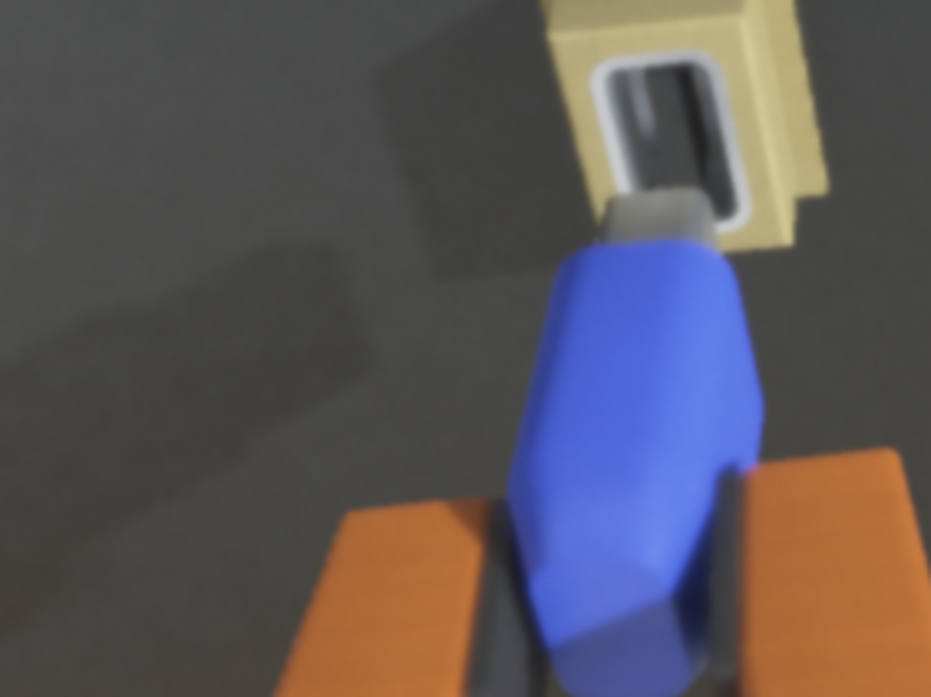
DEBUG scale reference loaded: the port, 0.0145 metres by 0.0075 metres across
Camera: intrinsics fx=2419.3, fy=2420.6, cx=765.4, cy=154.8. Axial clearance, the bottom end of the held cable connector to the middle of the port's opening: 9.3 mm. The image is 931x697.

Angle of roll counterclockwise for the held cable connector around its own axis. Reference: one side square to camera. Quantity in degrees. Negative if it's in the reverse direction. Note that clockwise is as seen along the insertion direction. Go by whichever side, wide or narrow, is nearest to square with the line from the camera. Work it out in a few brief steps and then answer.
Across its leading end, its midline runs from [621, 274] to [725, 266]
Square to the camera, that would run from [620, 262] to [725, 279]
So it's rolled about 18° counterclockwise
=> 18
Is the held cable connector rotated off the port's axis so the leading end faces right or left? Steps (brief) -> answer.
Leading end at [673, 270]
30 mm back along its center line: [618, 595]
If it were straight, that would be at [631, 606]
The difference has a component of 15.1 px left
At about 17.04 px/mm, that's 15.1 / 17.04 = 0.9 mm
Its tail end leans asin(0.9 / 30) = 2° that way, so its leading end points right
=> right
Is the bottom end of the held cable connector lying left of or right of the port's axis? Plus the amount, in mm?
1.1 mm right
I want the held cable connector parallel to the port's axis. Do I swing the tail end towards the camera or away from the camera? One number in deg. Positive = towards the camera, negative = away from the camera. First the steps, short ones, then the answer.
If it were straight, the held cable connector would be seen about 41° from end-on
It's seen about 40° from end-on
Its tail end leans 41 - 40 = 1° towards the camera, so its leading end points away from the camera
=> -1
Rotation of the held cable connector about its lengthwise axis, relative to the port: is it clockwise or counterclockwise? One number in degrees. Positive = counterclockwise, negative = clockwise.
0
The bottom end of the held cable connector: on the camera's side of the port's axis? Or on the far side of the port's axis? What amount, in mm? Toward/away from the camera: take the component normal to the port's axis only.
3.4 mm to the far side
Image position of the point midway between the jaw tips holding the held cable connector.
[632, 547]
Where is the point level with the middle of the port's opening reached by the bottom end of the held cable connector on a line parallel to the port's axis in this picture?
[683, 185]
